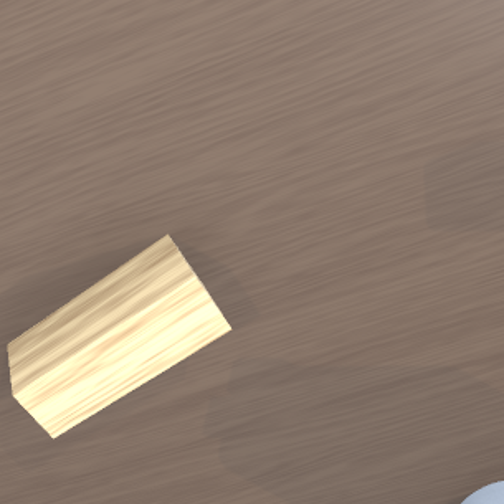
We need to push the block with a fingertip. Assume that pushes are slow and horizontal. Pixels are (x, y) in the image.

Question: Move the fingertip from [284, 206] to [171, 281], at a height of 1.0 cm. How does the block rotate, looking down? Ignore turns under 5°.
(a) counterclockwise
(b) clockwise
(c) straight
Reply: c
